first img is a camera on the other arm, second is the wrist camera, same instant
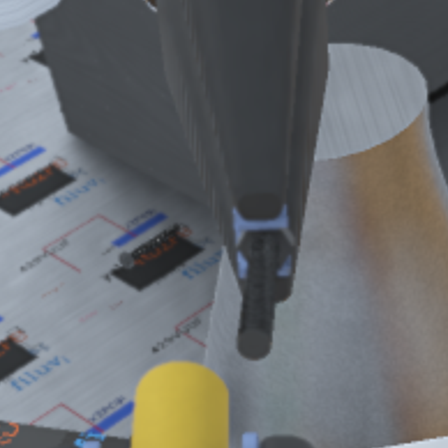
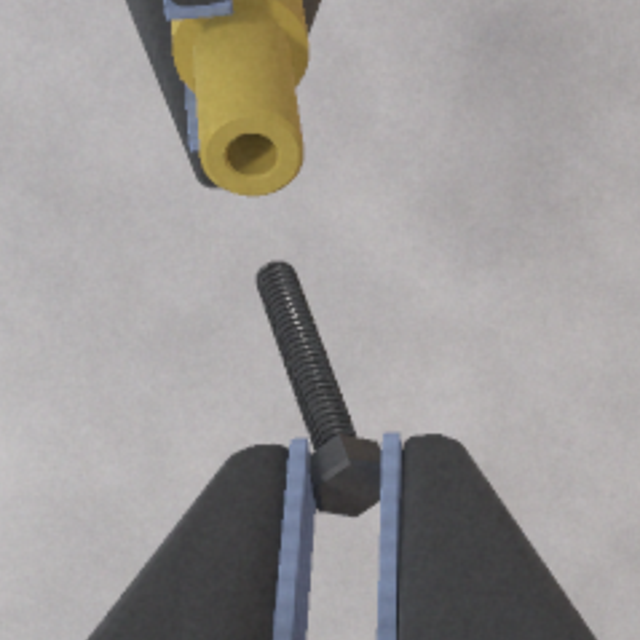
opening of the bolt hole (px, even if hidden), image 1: (182, 395)
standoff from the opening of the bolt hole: 7.1 mm
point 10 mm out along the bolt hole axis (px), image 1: (186, 325)
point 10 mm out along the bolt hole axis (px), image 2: (260, 233)
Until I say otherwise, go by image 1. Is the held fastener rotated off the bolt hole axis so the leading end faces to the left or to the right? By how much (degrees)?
left, 3°
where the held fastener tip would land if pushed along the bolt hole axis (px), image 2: (269, 220)
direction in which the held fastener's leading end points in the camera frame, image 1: [0.09, 0.53, -0.85]
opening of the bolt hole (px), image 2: (252, 156)
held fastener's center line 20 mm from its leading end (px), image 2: (341, 458)
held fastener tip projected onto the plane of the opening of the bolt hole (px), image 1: (254, 396)
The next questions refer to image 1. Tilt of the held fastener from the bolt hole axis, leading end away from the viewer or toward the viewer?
toward
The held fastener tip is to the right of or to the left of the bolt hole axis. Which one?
right
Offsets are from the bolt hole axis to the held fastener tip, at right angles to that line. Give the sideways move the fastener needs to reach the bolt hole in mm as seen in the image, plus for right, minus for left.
-5.7 mm
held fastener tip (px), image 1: (253, 346)
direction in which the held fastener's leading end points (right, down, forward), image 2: [-0.38, -0.64, 0.67]
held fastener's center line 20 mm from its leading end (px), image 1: (264, 250)
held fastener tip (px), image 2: (275, 276)
